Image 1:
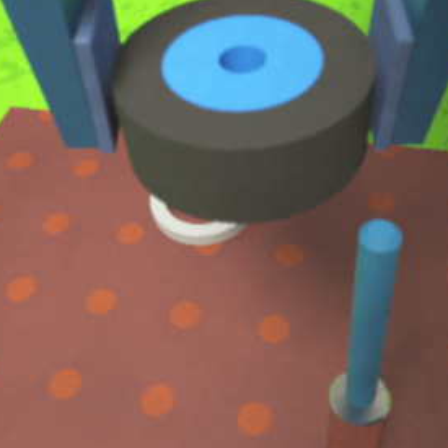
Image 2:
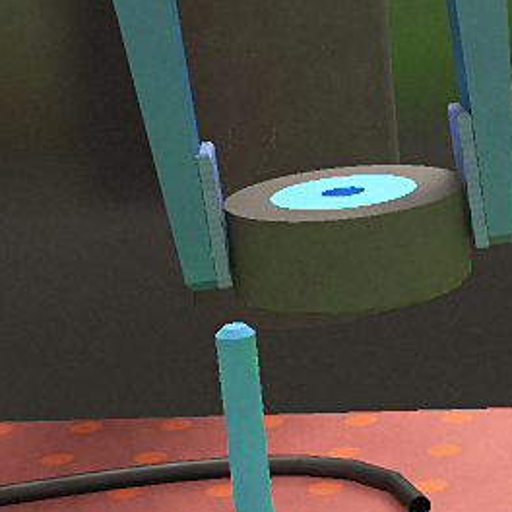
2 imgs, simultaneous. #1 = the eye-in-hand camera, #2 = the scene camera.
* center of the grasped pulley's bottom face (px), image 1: [247, 136]
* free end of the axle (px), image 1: [380, 230]
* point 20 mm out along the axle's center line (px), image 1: [393, 129]
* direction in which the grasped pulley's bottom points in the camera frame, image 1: [0.04, 0.72, 0.70]
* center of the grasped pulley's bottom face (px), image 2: [352, 283]
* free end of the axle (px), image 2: [234, 326]
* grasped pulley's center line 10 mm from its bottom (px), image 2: [346, 219]
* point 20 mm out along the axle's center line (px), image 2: [221, 203]
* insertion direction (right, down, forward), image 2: [0.09, 0.97, 0.24]
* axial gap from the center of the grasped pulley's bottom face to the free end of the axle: 8.3 mm
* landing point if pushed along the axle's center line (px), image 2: [357, 336]
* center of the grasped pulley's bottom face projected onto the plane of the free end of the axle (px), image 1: [251, 174]
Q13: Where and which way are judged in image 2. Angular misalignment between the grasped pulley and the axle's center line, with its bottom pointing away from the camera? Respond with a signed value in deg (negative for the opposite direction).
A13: 0.6
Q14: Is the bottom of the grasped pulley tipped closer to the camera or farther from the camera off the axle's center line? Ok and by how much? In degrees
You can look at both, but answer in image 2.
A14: farther, 0.6°
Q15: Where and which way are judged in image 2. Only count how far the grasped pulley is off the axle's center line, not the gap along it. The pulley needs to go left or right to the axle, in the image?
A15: Left
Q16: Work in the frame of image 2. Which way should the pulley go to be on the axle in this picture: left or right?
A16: left
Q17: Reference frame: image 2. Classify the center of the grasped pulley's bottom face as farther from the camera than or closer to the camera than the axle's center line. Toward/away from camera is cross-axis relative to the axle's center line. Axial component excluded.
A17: closer
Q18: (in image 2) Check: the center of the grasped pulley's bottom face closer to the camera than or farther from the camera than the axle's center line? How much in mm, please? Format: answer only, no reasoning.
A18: closer, 12.7 mm
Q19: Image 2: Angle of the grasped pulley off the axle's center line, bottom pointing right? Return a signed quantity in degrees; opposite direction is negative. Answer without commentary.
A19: 0.6
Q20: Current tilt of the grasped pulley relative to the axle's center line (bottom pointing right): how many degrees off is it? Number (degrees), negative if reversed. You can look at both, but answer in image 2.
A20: 0.6
